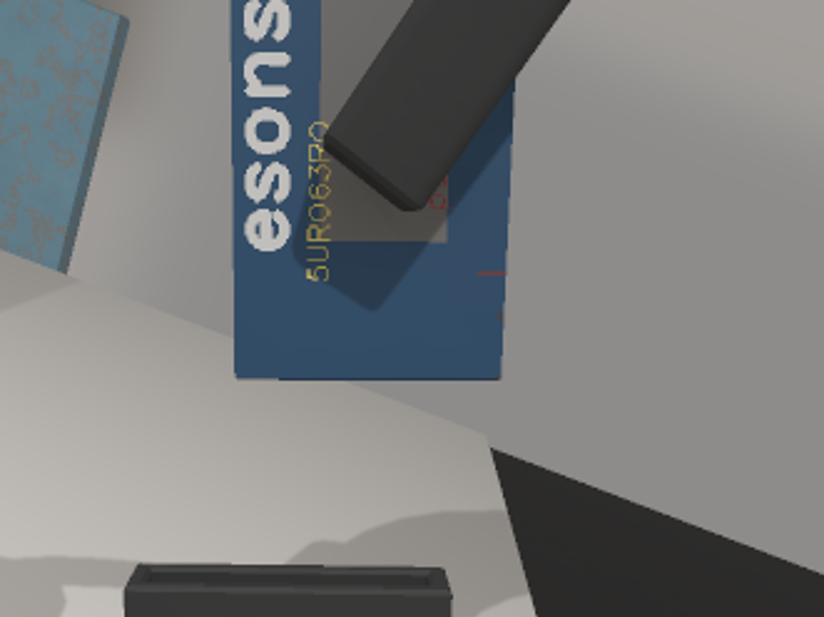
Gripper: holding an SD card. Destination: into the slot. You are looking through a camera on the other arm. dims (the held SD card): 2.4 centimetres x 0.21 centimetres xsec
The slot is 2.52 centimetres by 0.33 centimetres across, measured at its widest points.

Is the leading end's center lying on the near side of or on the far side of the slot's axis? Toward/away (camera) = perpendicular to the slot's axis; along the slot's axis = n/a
Far side
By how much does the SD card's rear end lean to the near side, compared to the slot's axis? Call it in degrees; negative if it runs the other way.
-8
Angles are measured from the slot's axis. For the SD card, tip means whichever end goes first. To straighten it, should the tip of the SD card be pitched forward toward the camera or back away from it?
The tip should be pitched back away from the camera.
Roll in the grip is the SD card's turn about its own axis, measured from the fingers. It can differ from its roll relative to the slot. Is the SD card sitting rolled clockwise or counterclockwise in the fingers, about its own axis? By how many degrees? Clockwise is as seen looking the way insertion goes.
0°
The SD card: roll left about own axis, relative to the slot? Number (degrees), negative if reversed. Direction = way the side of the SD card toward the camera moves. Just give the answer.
-3
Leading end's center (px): (367, 380)
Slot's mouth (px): (288, 575)
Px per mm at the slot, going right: 11.1
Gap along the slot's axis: 16.2 mm
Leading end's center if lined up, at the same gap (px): (288, 394)
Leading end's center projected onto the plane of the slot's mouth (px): (362, 549)
